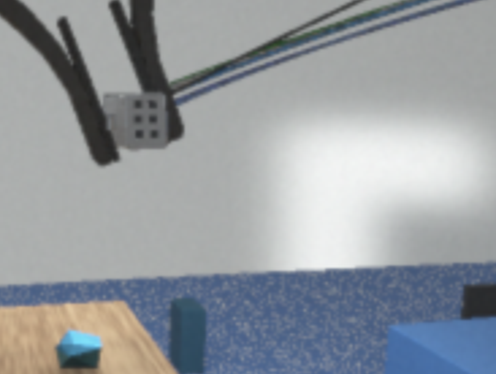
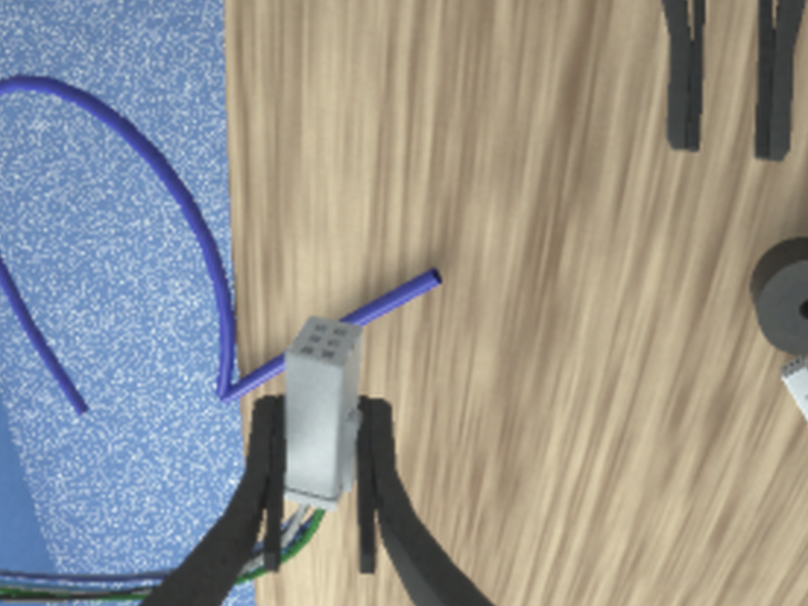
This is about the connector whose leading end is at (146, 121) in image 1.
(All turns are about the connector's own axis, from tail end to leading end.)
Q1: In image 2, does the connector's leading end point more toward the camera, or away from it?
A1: toward
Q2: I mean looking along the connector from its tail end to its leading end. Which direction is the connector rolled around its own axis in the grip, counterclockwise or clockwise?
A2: counterclockwise
